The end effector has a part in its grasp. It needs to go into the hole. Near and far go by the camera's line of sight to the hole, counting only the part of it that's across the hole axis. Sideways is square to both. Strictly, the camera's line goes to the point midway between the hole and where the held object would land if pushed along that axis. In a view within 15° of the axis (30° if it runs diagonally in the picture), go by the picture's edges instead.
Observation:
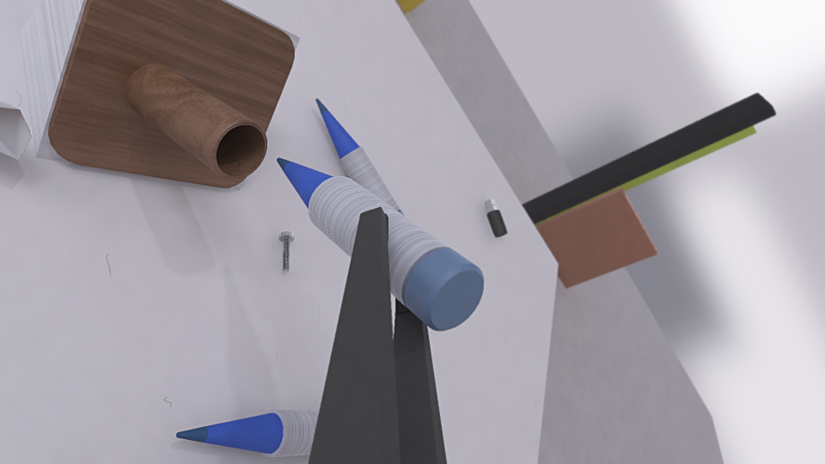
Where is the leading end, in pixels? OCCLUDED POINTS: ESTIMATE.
(279, 159)

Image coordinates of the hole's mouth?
(241, 151)

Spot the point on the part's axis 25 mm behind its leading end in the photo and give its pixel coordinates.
(313, 186)

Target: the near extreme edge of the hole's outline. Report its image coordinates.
(222, 138)

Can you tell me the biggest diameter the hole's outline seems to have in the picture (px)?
55

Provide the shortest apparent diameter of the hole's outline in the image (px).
44

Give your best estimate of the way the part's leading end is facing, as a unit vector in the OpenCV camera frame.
[-0.58, -0.42, 0.69]

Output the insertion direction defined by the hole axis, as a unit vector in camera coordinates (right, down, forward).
[-0.72, -0.47, 0.51]

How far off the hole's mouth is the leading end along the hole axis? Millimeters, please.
1.8 mm

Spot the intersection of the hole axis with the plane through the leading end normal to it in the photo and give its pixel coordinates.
(244, 153)

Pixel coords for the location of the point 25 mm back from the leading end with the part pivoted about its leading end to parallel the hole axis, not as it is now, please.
(326, 191)

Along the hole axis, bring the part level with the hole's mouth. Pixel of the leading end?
(275, 157)

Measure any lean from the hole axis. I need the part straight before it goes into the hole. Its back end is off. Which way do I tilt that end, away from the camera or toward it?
Away from the camera.

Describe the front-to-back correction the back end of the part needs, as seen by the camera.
Leaning away from the camera

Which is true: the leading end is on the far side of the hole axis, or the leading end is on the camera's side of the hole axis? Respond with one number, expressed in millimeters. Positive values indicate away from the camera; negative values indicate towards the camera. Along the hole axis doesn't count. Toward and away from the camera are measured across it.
13.7

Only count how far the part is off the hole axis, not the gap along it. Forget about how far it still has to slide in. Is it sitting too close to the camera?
No
